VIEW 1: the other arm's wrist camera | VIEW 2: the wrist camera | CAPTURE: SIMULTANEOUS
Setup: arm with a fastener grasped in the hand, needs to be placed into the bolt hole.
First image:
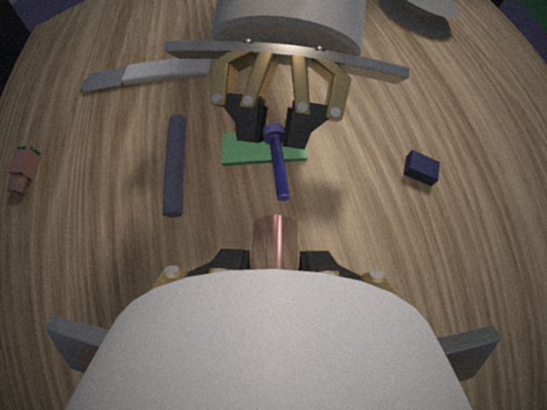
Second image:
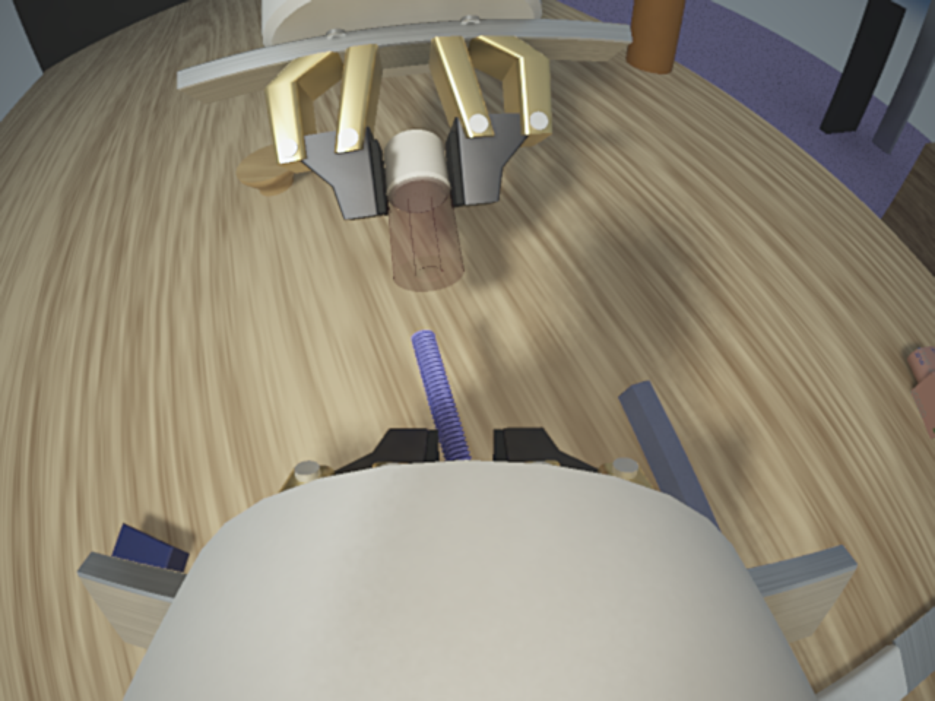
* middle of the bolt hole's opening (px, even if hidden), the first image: (275, 226)
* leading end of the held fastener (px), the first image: (283, 198)
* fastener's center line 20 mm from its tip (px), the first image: (278, 161)
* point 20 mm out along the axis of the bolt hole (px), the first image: (276, 185)
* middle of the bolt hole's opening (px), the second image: (428, 274)
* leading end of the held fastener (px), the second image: (422, 336)
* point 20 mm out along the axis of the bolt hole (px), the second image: (438, 350)
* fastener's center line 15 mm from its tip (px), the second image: (438, 392)
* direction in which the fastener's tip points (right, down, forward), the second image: [-0.28, -0.86, 0.43]
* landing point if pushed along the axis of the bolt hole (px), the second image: (416, 281)
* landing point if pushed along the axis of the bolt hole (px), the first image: (283, 228)

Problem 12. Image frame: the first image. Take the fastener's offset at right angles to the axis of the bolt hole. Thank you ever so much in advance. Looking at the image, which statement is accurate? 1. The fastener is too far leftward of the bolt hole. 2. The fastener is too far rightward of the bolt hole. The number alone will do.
2

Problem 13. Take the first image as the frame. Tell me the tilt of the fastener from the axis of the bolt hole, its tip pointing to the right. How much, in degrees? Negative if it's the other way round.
7.7

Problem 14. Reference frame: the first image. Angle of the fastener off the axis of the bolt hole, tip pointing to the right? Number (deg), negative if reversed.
7.7

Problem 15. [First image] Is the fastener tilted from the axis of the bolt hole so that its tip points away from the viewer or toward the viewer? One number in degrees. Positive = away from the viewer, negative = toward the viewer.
6.6

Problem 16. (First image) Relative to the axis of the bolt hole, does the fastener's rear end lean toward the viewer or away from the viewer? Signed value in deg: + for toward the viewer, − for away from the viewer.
6.6

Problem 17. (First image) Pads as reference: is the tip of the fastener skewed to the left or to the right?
right

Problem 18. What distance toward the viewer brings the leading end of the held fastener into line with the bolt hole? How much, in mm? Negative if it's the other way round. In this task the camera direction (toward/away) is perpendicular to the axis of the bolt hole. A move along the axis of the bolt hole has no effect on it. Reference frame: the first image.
2.5

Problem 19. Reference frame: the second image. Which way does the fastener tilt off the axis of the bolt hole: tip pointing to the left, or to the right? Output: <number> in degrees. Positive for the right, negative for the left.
-7.8

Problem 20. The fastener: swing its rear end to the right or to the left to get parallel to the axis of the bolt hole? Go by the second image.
left
